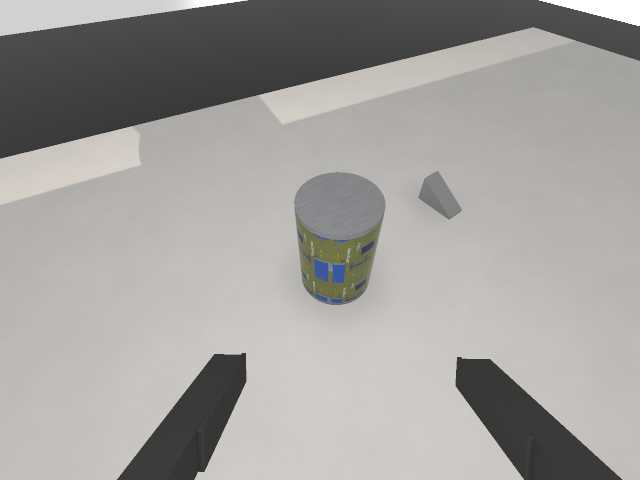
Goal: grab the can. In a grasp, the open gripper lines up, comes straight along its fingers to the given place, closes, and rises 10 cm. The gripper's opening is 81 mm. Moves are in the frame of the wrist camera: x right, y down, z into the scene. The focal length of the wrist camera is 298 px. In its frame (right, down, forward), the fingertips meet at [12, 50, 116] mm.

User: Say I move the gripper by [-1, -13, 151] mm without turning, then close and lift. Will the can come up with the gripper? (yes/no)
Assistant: no

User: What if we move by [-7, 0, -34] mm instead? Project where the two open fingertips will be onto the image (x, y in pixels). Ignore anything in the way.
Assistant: [189, 419] and [485, 426]

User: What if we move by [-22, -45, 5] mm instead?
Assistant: [196, 250] and [396, 253]

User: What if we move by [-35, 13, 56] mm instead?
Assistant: [209, 348] and [349, 351]

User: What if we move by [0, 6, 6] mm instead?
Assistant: [249, 374] and [449, 378]

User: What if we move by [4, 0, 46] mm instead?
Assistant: [275, 330] and [424, 333]

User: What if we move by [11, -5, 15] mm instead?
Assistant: [278, 341] and [464, 344]

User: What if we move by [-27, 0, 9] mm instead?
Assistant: [187, 357] and [380, 361]
